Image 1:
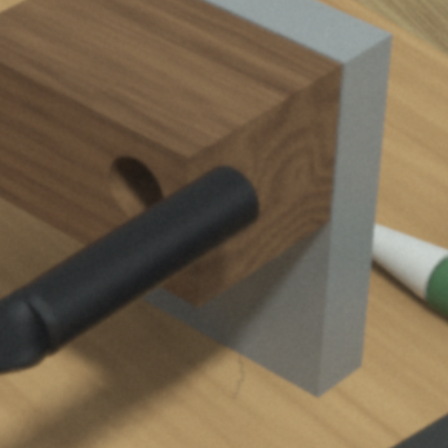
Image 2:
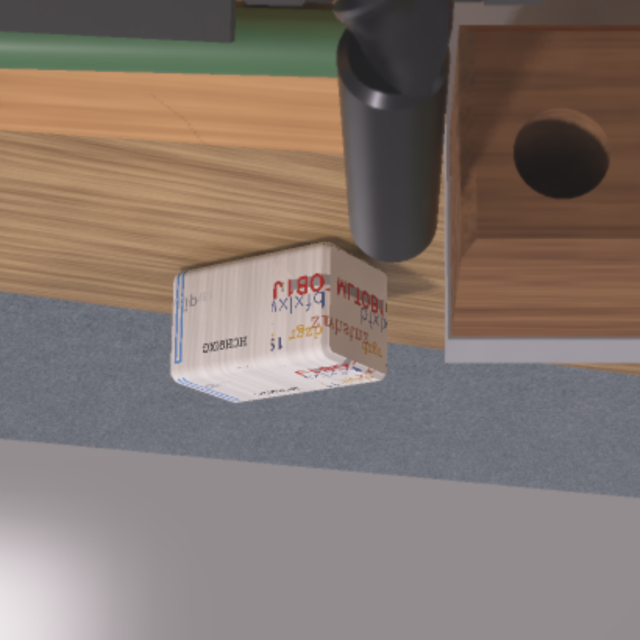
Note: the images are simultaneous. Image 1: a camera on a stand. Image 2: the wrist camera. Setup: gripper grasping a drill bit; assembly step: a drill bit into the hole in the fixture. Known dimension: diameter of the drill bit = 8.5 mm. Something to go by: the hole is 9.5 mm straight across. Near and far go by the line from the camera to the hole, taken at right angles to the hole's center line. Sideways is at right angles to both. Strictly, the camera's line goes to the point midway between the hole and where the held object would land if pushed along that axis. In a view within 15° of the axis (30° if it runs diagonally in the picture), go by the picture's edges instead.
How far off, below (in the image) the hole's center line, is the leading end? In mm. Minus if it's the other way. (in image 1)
7.0

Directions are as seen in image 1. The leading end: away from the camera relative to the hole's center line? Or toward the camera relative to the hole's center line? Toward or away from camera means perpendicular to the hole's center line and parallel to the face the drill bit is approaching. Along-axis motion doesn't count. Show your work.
Image 1: leading end at [236, 194], hole at [136, 190]
Image 2: leading end at [393, 223], hole at [561, 153]
Let g be the gap along the axis, d the offset away from image 1's camera, and s the offset downward in image 1
s ≈ 7.0 mm
In image 1 it looks -10.2 mm out along the axis: 0.79 g + 0.62 d - 0.01 s = -10.2
In image 2 it looks -10.4 mm out along the axis: 0.4 g + 0.81 d + 0.43 s = -10.4
Solving: g = 0.3 mm, d = -16.7 mm
Answer: Toward

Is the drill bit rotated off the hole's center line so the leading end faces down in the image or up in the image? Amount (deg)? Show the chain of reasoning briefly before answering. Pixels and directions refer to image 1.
Leading end at [236, 194]
30 mm back along its center line: [65, 302]
If it were straight, that would be at [65, 302]
The difference has a component of 0.0 px up in the image
At about 8.79 px/mm, that's 0.0 / 8.79 = 0.0 mm
Its rear end leans asin(0.0 / 30) = 0° that way
Answer: 0°
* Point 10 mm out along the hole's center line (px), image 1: [82, 223]
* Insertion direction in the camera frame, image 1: [0.70, -0.42, 0.58]
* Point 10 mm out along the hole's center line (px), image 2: [573, 110]
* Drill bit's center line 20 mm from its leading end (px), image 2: [393, 139]
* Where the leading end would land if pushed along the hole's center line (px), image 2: [393, 224]
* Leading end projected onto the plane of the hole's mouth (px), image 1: [237, 193]
